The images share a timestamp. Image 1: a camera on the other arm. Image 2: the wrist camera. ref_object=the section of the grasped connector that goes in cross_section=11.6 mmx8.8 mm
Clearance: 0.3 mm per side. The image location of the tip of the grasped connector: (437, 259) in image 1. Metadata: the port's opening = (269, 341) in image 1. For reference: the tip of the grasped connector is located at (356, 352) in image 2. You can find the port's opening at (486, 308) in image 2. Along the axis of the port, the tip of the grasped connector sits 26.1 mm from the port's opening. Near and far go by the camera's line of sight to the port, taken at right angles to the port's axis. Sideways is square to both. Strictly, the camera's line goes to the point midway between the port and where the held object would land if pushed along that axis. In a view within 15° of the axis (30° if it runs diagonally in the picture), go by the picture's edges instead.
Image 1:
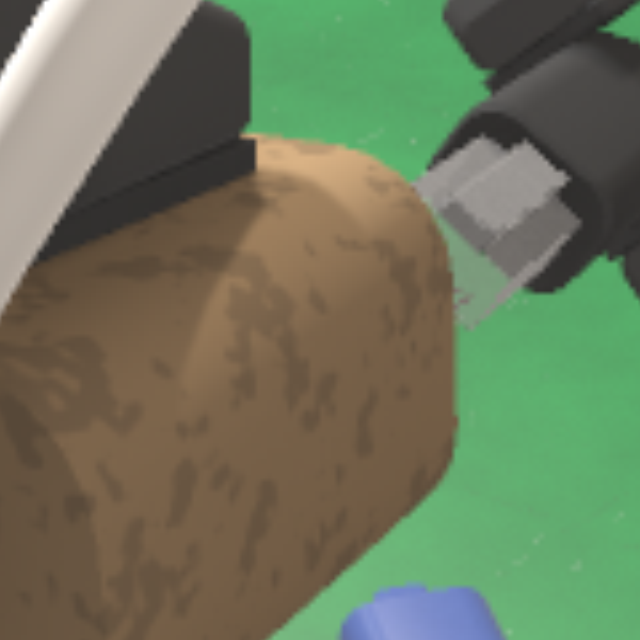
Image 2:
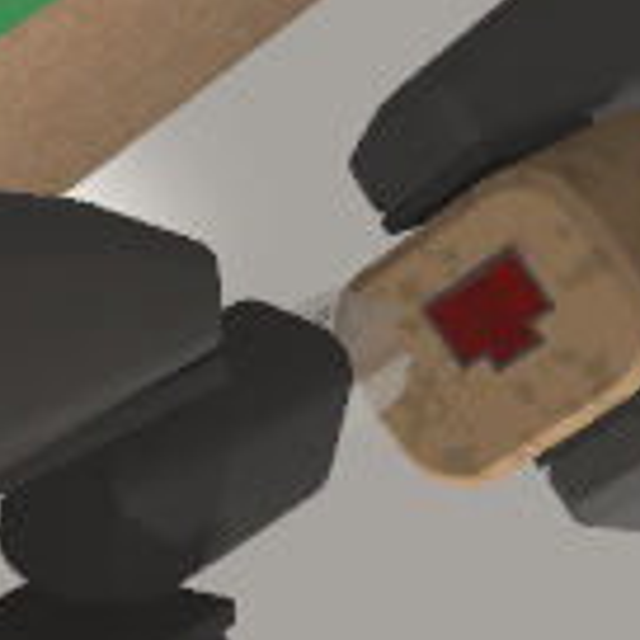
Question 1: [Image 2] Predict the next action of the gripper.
Twist the grasped connector 37° clockwise, as seen from its rear end. Move the grasped connector 0.002 m right and 0.002 m down in the image. Then push it straight in.
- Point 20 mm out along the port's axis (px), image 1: (401, 248)
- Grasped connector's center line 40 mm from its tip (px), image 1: (619, 119)
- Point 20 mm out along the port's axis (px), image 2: (404, 361)
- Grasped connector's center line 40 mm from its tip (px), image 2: (108, 492)
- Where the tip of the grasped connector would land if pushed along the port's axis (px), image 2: (470, 284)
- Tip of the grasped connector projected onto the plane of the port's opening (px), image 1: (271, 380)
